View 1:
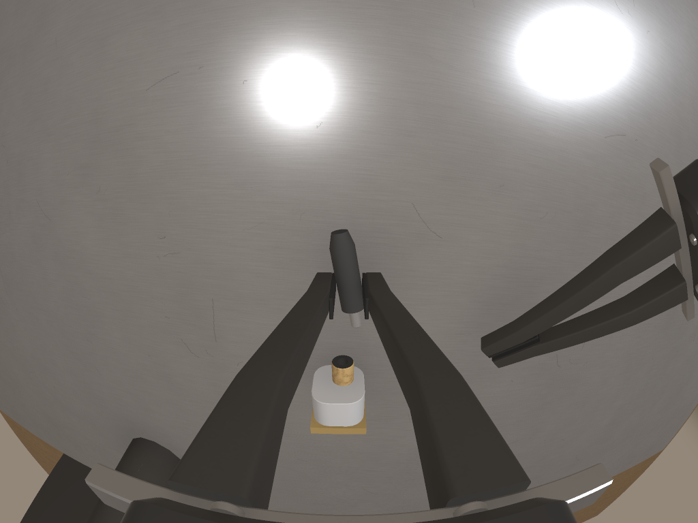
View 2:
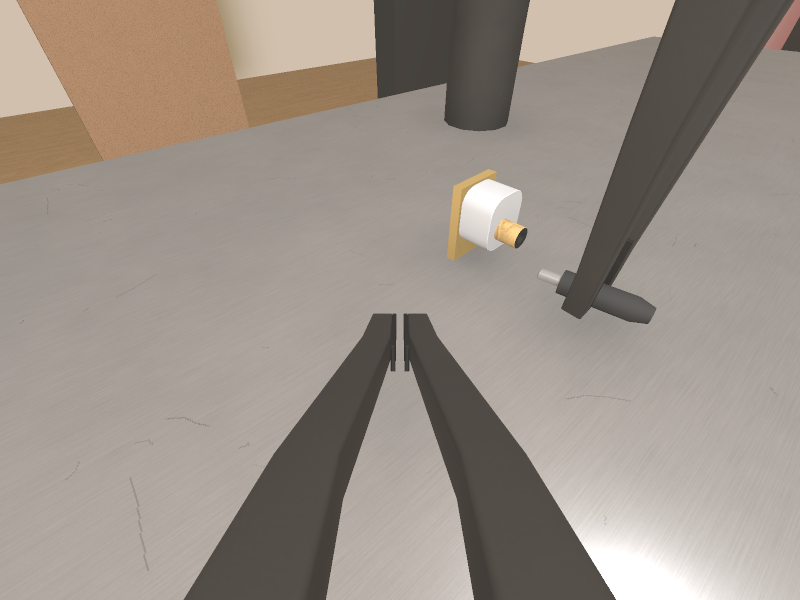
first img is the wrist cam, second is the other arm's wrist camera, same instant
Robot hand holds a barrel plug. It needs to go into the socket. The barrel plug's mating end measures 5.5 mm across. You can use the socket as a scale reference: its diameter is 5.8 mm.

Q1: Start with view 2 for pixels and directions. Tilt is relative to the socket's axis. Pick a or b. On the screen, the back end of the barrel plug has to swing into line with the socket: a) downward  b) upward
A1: a
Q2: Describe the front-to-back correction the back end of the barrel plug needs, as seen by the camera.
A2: Leaning toward the camera
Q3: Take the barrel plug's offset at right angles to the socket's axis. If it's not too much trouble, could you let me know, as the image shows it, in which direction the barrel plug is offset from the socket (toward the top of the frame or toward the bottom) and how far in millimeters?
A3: Toward the bottom of the frame, 11.4 mm
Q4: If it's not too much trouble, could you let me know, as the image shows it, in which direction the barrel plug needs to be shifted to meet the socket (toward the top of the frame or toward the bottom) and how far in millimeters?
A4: Toward the top of the frame, 11.4 mm
